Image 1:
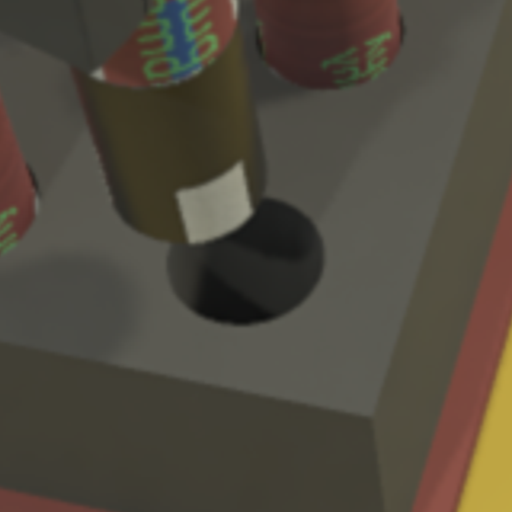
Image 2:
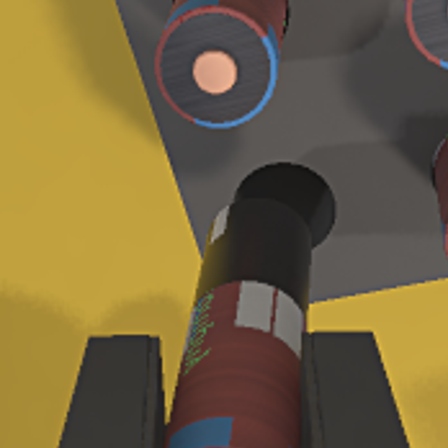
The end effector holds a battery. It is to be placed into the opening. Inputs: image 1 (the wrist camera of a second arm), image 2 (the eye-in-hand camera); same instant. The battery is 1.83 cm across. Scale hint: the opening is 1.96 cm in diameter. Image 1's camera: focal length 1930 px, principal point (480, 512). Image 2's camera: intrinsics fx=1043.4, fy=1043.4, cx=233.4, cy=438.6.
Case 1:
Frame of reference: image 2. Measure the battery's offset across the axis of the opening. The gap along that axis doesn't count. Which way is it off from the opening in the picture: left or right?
Left

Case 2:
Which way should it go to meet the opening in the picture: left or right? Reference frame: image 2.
Right

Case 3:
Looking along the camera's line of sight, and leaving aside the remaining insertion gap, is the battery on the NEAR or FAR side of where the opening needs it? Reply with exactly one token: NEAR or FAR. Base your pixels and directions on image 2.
NEAR

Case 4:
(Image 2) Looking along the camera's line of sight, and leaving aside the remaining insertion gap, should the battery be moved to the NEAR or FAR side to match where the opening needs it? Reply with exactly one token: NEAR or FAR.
FAR
